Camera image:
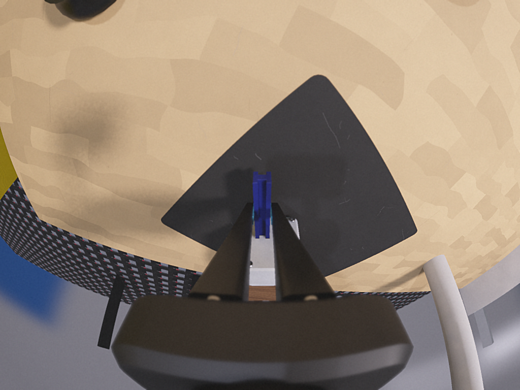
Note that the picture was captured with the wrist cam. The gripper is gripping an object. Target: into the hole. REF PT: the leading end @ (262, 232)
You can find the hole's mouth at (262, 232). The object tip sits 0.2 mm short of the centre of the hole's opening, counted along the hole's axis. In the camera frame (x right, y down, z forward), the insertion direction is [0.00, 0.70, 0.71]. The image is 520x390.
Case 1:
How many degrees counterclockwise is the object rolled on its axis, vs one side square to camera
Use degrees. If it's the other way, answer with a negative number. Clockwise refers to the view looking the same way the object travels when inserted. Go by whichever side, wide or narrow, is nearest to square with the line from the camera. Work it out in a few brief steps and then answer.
Across its leading end, its midline runs from (256, 232) to (268, 232)
Square to the camera, that would run from (256, 232) to (268, 232)
So it's rolled about 0°
Answer: 0
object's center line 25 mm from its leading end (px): (262, 215)
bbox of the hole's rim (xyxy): [255, 227, 269, 238]
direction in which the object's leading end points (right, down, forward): [0.01, 0.70, 0.71]
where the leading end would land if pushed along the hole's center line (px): (262, 232)
